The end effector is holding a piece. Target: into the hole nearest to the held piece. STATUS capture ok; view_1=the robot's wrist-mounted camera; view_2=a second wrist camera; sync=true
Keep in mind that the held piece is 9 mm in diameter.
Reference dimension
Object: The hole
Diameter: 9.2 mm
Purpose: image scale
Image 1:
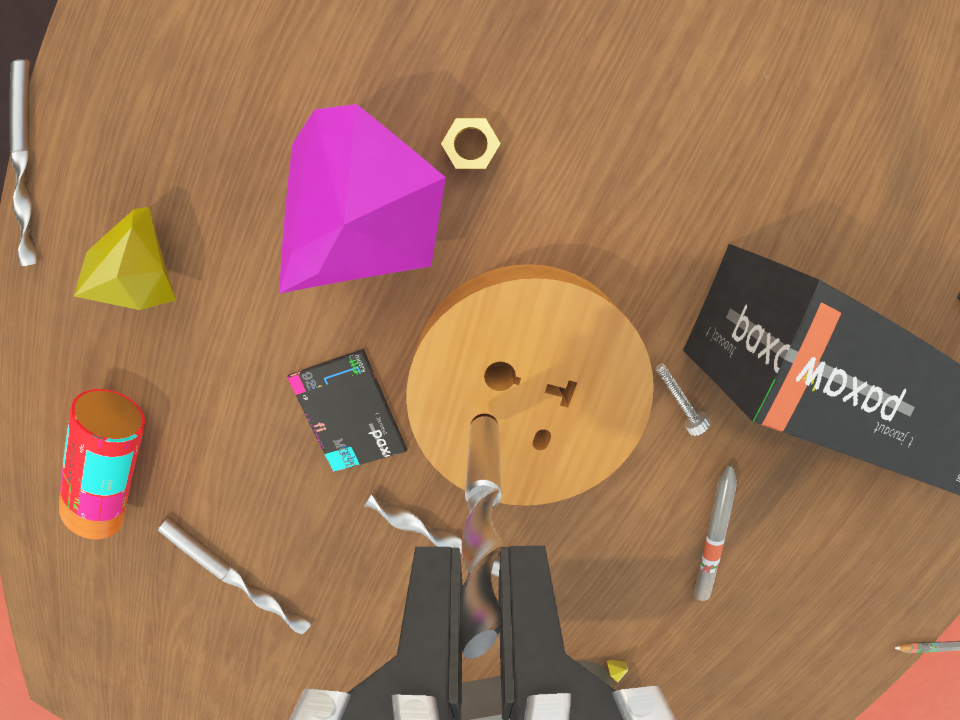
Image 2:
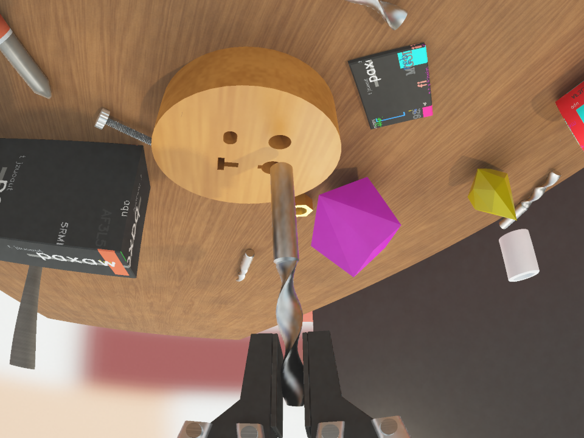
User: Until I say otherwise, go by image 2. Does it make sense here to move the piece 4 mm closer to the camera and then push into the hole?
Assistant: Yes. It's already straight, so go ahead.
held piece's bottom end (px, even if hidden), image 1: [484, 428]
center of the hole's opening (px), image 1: [484, 426]
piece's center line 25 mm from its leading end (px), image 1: [483, 468]
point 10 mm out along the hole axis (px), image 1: [484, 440]
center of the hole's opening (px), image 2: [279, 142]
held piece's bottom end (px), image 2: [281, 167]
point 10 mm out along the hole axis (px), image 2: [280, 162]
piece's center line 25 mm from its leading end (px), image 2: [284, 225]
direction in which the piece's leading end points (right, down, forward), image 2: [-0.06, -0.91, 0.41]
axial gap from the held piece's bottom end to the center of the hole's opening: 9 mm
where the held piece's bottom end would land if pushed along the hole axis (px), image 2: [280, 148]
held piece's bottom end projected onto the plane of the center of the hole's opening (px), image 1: [484, 414]
